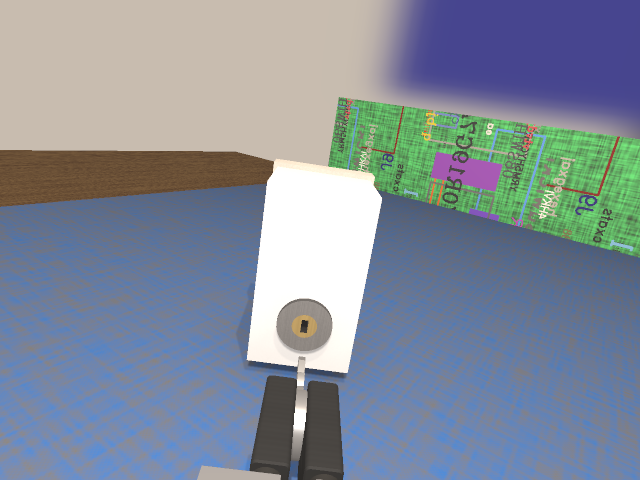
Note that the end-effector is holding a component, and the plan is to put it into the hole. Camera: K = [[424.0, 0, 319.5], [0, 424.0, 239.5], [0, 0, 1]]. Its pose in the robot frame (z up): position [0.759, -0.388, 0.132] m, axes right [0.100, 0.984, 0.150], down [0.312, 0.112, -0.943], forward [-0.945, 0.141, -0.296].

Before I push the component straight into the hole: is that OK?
Yes. It's lined up and straight, so guide it straight in.
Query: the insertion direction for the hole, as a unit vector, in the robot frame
[-0.99, 0.10, 0.00]
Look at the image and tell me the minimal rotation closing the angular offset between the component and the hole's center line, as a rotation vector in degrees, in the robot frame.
[0, 0, 0]
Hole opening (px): x=304, y=326
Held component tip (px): x=301, y=358
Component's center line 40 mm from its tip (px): x=296, y=427
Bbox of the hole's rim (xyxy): [299, 319, 308, 333]
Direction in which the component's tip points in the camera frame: [0.00, -0.30, 0.95]
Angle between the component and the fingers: 0°
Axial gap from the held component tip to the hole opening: 27.2 mm
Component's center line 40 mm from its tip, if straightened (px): x=296, y=427
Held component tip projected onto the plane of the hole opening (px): x=304, y=326
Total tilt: 0°
